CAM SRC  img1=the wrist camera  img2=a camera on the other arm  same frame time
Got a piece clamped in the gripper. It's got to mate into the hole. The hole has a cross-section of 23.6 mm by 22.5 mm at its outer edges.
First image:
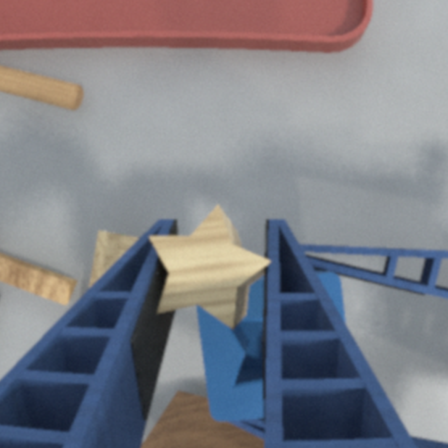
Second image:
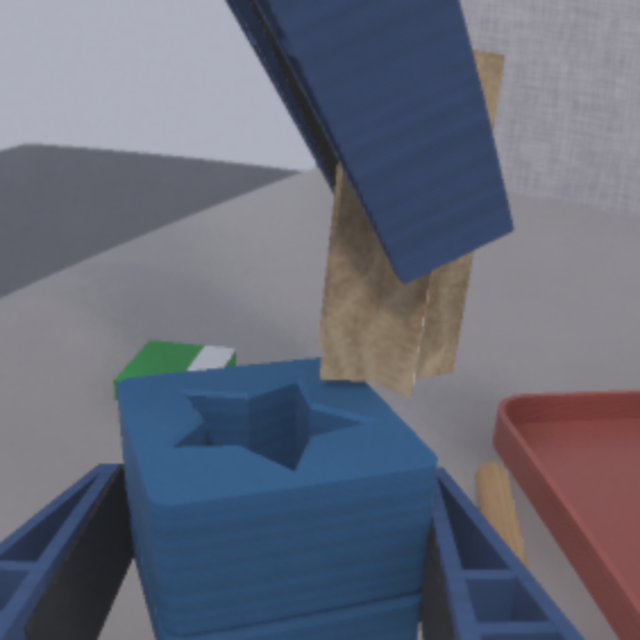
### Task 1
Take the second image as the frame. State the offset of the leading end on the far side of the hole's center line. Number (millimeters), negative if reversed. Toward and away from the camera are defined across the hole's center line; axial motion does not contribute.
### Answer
+14.0
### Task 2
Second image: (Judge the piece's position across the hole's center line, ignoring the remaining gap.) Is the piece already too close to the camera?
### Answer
No
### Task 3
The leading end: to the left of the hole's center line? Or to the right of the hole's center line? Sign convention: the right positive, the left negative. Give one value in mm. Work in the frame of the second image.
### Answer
+14.2
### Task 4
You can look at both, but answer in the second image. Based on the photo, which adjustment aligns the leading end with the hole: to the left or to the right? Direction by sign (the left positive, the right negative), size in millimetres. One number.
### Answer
+14.2
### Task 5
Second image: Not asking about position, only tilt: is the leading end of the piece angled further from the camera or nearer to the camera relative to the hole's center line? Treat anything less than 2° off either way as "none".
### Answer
none
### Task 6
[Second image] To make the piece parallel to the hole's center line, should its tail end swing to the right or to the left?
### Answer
Left
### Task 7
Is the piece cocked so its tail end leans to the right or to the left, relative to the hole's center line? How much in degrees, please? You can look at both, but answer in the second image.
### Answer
Right, 4°
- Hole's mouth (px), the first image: (274, 349)
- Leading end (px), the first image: (227, 273)
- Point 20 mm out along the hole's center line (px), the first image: (271, 367)
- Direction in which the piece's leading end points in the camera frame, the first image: [0.01, 0.14, 0.99]
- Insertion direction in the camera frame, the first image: [0.05, 0.08, 1.00]
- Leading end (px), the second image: (379, 366)
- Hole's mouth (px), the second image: (262, 417)
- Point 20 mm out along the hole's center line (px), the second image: (263, 251)
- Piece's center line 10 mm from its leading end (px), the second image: (389, 294)
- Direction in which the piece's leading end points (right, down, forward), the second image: [-0.11, 0.88, 0.46]
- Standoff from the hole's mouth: 1.3 mm
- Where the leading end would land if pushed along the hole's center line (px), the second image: (378, 375)
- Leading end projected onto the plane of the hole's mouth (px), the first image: (228, 273)
